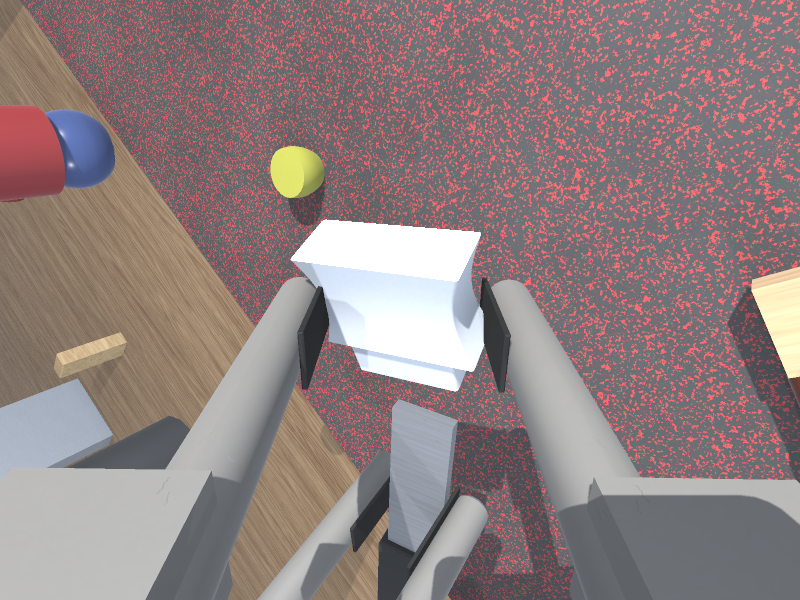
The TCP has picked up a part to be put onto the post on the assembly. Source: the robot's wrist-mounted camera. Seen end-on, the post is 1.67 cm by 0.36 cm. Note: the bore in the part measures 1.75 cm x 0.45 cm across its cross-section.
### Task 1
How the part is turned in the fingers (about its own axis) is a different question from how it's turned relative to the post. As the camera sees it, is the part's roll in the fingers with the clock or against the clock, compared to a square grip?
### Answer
with the clock

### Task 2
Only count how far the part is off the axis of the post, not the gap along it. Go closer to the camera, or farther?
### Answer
Farther.

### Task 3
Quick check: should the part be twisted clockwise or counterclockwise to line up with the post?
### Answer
clockwise

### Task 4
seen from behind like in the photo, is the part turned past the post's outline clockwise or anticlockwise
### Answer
anticlockwise

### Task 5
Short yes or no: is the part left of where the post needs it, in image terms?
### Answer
Yes

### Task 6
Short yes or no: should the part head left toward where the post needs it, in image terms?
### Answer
No

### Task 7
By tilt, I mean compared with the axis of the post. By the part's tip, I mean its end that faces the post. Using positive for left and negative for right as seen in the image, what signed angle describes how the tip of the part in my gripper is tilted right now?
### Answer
-13°

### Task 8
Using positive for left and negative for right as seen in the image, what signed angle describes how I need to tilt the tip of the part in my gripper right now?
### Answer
13°

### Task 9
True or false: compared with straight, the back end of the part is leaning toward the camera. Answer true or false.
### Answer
true
